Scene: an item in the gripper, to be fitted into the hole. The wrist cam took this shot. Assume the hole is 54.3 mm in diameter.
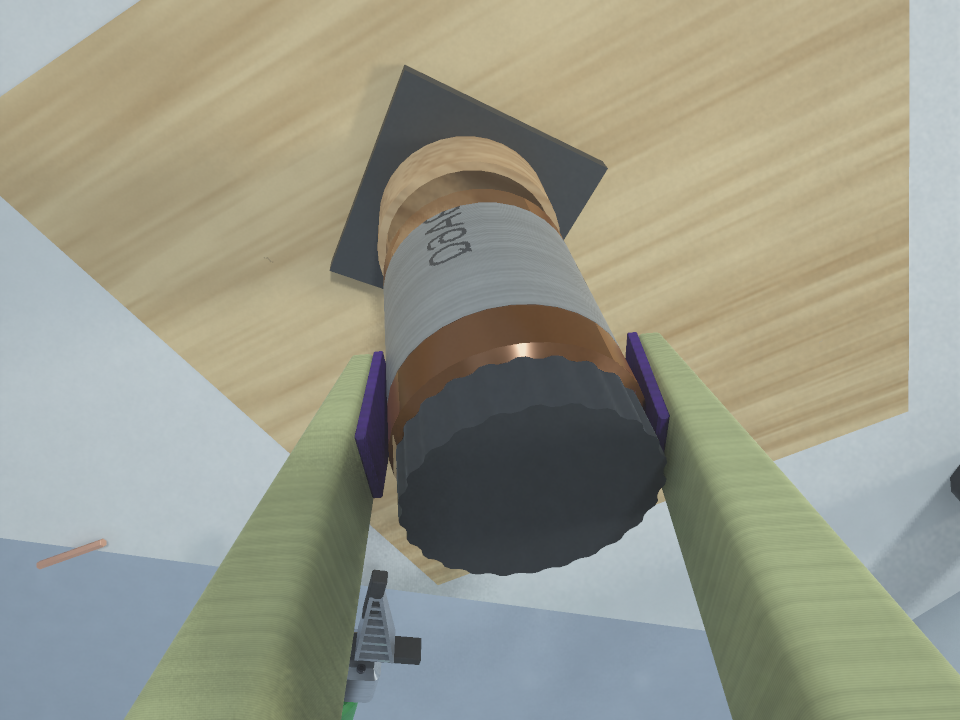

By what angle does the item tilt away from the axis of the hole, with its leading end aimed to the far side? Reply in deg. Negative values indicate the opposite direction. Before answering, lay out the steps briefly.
If it were straight, the item would be seen about 31° from end-on
It's seen about 32° from end-on
Its rear end leans 32 - 31 = 1° to the far side, so its leading end points to the near side
Answer: -1

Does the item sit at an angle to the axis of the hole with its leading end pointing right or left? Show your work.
Leading end at (475, 273)
50 mm back along its center line: (505, 389)
If it were straight, that would be at (498, 388)
The difference has a component of 7.3 px right
At about 4.48 px/mm, that's 7.3 / 4.48 = 1.6 mm
Its rear end leans asin(1.6 / 50) = 2° that way, so its leading end points left
Answer: Left

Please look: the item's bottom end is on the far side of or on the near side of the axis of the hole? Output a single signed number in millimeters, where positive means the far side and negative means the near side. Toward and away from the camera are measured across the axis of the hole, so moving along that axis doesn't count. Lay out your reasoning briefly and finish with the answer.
Leading end at (475, 273), hole at (470, 251)
Gap along the axis ≈ 23.5 mm
Pushed straight in, it lands at (468, 235)
Its miss has a component of 16.8 px to the near side
Scale that way ≈ 2.78 px/mm
Offset = 16.8 / 2.78 = 6.0 mm
Answer: -6.0

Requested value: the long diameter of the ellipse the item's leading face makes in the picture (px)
169

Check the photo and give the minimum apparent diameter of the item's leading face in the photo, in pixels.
144

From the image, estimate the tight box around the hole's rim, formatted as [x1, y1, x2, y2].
[386, 170, 551, 319]

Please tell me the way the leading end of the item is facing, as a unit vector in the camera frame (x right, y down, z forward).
[-0.14, -0.64, 0.76]
